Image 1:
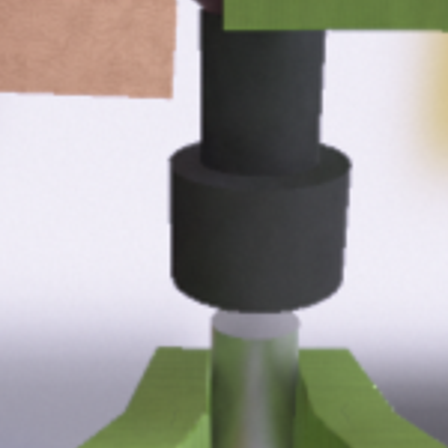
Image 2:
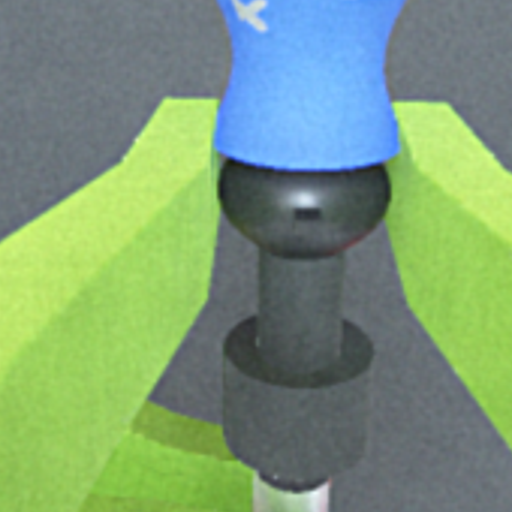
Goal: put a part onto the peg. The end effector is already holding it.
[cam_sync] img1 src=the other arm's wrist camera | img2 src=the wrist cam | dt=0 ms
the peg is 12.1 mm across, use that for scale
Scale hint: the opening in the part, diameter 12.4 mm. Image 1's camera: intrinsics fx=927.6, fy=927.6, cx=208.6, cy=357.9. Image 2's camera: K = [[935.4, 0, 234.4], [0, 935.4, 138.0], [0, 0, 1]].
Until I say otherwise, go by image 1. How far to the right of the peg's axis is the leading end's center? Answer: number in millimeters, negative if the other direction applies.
0.1
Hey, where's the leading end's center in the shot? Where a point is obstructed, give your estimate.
(256, 276)
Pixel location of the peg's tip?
(255, 320)
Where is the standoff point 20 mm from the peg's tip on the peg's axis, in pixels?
(258, 175)
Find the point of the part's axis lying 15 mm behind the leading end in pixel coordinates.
(259, 166)
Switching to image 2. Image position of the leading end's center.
(295, 434)
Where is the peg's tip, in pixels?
(292, 467)
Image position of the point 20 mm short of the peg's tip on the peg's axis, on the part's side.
(302, 358)
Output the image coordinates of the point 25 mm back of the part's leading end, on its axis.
(300, 291)
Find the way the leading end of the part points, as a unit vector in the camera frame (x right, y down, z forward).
[-0.01, 0.95, 0.32]
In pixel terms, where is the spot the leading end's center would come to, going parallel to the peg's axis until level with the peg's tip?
(292, 467)
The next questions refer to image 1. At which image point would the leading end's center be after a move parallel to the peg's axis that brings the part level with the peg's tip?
(255, 320)
